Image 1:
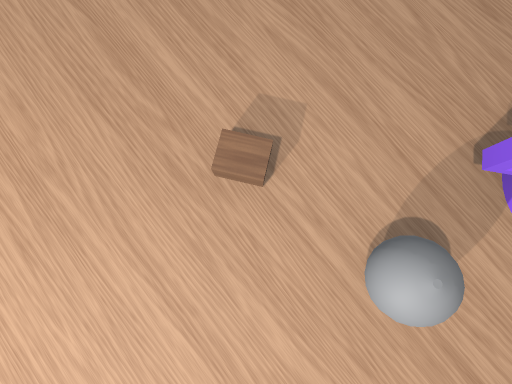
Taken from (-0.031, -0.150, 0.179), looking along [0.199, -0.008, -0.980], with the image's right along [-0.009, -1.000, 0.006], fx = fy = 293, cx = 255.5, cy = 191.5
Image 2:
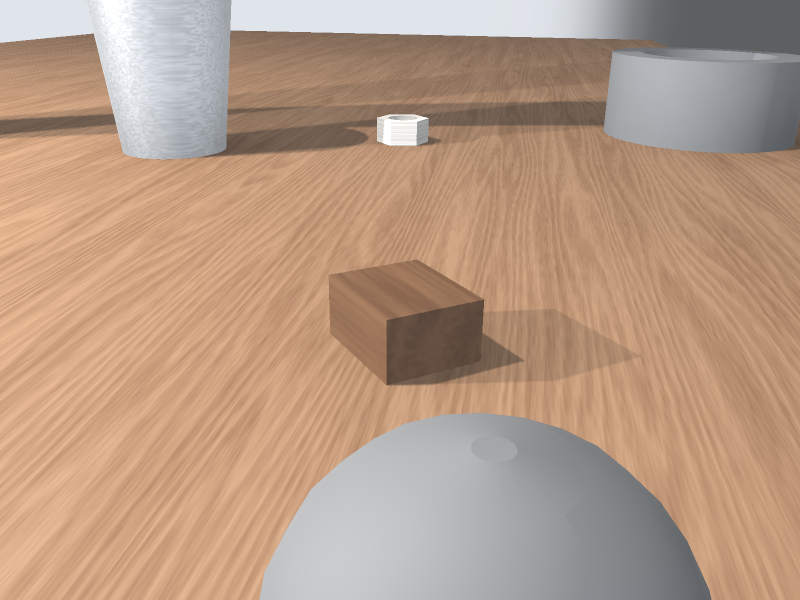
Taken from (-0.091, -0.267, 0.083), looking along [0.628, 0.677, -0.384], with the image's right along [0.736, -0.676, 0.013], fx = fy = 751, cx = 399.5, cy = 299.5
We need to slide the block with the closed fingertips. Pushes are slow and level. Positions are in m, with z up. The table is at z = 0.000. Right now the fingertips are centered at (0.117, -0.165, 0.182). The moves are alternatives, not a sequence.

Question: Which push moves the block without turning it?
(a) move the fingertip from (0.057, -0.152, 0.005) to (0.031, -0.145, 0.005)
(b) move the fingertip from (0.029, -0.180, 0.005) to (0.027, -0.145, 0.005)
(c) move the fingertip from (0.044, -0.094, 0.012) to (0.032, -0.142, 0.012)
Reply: (a)

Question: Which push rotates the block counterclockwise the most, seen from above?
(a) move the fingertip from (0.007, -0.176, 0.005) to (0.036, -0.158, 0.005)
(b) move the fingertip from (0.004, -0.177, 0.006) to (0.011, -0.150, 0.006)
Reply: (a)
